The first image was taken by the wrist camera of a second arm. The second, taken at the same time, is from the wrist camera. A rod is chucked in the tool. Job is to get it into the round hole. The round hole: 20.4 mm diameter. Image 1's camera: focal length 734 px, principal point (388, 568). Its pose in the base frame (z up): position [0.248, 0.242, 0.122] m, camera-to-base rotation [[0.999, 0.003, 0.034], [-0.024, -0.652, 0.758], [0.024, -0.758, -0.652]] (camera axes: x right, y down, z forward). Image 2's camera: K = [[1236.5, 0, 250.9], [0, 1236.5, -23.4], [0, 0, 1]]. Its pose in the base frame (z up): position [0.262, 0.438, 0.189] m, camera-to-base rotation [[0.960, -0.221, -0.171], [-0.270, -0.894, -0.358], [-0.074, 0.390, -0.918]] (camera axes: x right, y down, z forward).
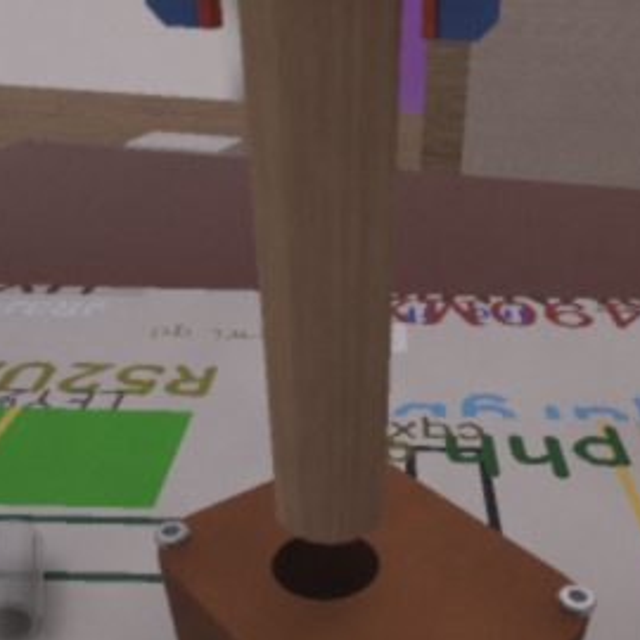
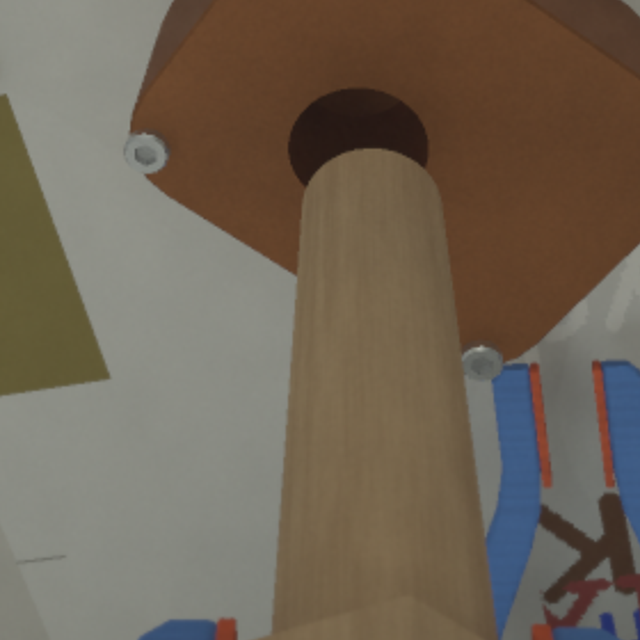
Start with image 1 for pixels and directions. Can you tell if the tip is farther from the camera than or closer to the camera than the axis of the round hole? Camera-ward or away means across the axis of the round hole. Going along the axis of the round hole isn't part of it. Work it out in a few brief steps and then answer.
Image 1: tip at (331, 519), round hole at (325, 563)
Image 2: tip at (371, 202), round hole at (358, 149)
Let g be the gap along the axis, d the offset away from image 1's camera, and s the offset to the right in image 1
s ≈ 1.3 mm
In image 1 it looks 7.7 mm out along the axis: 0.76 g + 0.65 d = 7.7
In image 2 it looks 7.2 mm out along the axis: 0.51 g - 0.82 d - 0.25 s = 7.2
Solving: g = 11.7 mm, d = -1.9 mm
=> closer
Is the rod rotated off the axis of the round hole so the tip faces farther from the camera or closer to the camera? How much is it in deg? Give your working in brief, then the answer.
If it were straight, the rod would be seen about 53° from end-on
It's seen about 55° from end-on
Its back end leans 55 - 53 = 2° farther from the camera, so its tip points closer to the camera
=> 2° closer
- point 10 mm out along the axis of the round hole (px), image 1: (324, 521)
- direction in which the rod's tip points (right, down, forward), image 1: [-0.03, 0.78, 0.62]
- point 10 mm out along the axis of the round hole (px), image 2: (358, 187)
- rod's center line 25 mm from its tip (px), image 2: (374, 313)
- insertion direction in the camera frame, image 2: [0.07, -0.39, 0.92]
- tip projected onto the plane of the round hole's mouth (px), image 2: (370, 158)
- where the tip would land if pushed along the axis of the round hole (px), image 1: (332, 569)
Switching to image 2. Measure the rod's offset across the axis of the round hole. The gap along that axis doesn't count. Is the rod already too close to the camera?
No
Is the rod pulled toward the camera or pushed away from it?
pushed
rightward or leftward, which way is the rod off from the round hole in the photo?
rightward
